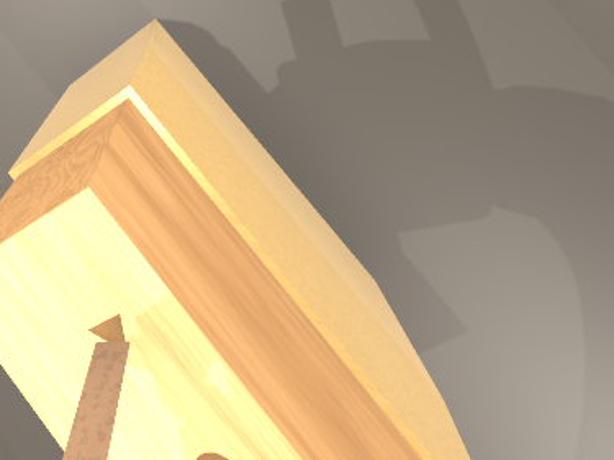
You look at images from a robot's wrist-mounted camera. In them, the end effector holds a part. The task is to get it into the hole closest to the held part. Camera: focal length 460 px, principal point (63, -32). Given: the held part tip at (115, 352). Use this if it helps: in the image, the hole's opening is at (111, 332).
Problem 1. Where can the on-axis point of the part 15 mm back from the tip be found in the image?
(100, 419)

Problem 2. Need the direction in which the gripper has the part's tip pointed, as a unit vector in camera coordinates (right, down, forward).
[0.30, -0.04, 0.95]

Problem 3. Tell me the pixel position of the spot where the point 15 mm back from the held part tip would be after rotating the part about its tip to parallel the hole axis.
(99, 425)

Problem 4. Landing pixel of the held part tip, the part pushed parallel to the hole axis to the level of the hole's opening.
(117, 343)

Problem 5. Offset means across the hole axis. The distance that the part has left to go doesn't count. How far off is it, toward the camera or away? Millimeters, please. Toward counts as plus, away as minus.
-2.0 mm

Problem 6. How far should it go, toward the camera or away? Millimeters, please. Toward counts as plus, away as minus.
+2.0 mm

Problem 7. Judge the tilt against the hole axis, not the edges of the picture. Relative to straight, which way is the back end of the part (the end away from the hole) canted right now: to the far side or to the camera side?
Camera side

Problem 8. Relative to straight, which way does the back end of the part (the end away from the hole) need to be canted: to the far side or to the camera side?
Far side

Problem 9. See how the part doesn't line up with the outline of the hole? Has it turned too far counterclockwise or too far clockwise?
clockwise

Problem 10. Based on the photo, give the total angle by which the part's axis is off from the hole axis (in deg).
6°
